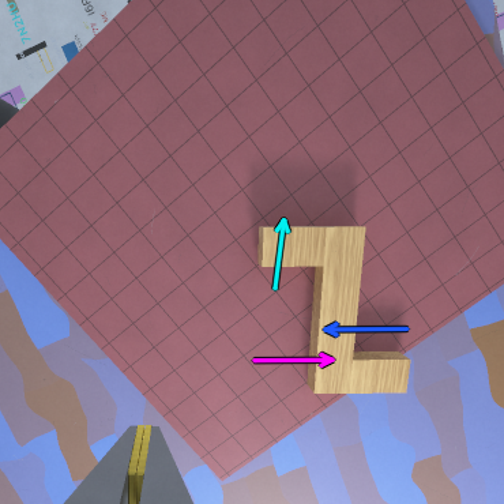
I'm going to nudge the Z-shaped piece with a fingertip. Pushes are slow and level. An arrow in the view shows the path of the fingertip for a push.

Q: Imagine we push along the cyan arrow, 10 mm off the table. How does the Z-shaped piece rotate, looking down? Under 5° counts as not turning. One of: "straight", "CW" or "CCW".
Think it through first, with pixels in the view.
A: The push goes from [275, 288] to [284, 220].
In the view, it goes mostly up.
The center of mass is at [334, 311].
The push's line passes left of the center of mass.
Pushing up, left of the center of mass, turns it clockwise.
Answer: CW
